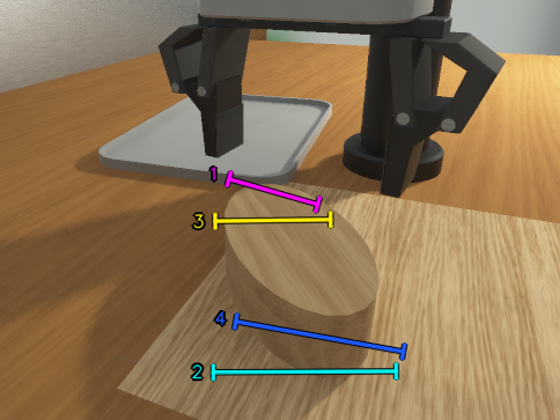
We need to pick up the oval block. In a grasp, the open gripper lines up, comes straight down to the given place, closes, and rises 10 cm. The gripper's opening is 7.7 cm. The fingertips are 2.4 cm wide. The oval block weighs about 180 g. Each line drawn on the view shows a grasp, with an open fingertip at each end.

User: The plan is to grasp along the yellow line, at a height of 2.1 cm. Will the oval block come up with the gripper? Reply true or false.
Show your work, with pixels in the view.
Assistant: Open fingertips: (215, 221) and (330, 219)
Way in: clear.
The fingers overlap it by 1.5 cm from their tips.
Width at the pads: 6.5 cm
Once gripped, the pads press on it about 15° from head-on.
Weight: about 180 g
Center of mass: (291, 261), 4.5 cm horizontally from the middle of where it's gripped
The pads can hold that.
Answer: true
